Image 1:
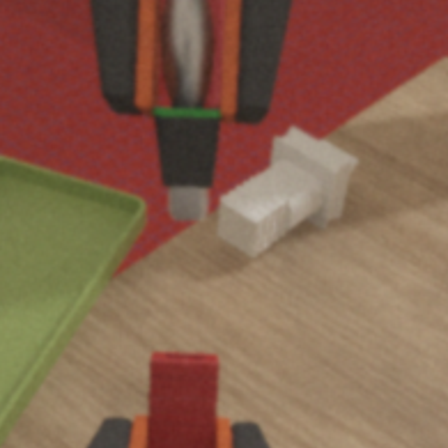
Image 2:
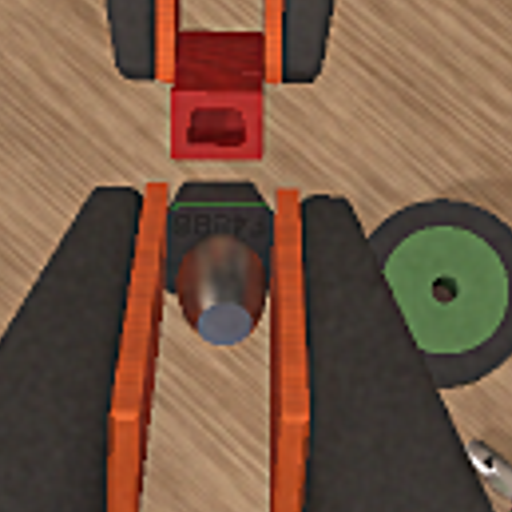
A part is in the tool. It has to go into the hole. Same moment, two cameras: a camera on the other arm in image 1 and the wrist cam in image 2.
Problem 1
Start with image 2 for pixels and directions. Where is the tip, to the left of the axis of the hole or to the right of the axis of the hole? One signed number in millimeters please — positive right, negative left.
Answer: +0.4
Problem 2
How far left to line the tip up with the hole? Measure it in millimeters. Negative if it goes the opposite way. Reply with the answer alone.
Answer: +0.4
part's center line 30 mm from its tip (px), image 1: (187, 40)
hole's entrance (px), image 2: (217, 128)
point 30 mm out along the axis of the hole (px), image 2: (210, 232)
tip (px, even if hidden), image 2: (216, 196)
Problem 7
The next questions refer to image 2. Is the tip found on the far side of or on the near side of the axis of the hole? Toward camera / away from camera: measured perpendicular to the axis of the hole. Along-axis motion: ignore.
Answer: near side
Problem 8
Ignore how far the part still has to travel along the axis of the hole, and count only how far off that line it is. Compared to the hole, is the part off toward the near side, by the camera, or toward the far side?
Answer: Toward the near side, 2.4 mm.
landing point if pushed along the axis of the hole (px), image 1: (182, 357)
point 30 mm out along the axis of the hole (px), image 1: (192, 191)
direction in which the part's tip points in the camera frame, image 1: [-0.04, 0.96, 0.29]
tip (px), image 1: (188, 218)
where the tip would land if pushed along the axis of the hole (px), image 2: (221, 112)
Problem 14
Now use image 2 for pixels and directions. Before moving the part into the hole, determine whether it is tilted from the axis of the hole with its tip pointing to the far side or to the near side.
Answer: far side
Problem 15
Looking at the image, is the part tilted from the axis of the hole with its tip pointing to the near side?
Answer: no
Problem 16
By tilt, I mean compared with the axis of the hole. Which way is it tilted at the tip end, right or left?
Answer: left
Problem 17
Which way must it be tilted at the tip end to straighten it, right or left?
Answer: right
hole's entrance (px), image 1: (185, 356)
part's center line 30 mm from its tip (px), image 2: (222, 288)
